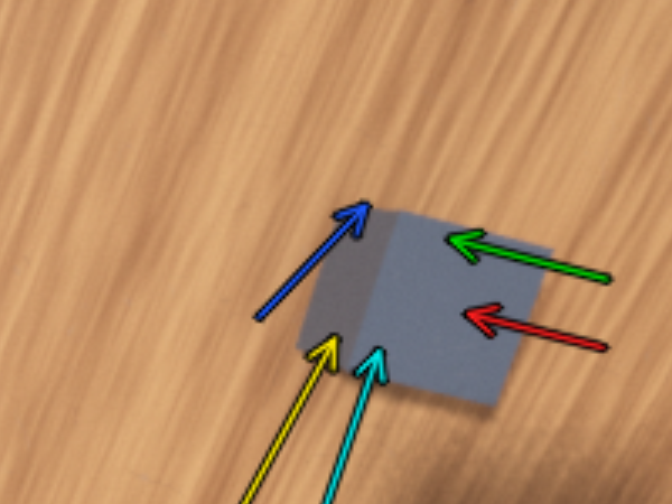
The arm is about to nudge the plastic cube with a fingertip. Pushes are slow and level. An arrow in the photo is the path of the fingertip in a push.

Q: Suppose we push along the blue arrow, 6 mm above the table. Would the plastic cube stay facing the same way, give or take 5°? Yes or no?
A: No
